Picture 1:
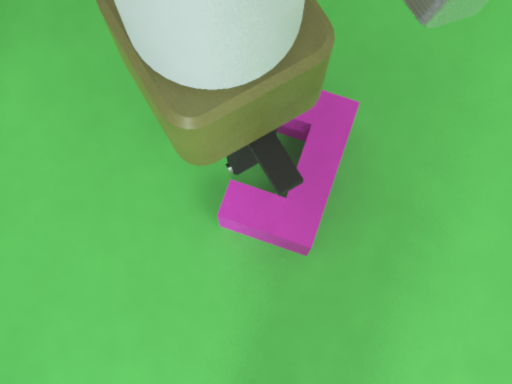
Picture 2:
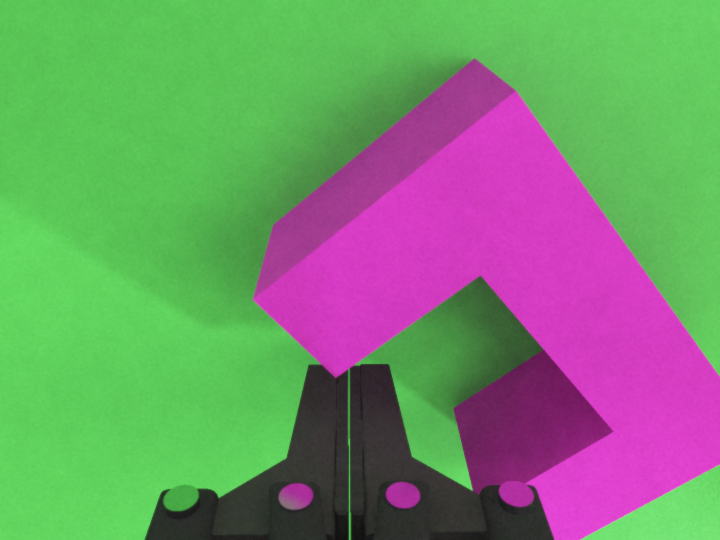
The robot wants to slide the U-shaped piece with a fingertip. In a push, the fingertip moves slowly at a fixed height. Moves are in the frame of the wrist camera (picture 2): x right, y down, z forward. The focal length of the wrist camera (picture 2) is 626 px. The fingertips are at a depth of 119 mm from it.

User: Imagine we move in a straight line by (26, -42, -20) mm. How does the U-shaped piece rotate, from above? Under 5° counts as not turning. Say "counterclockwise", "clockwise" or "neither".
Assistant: clockwise
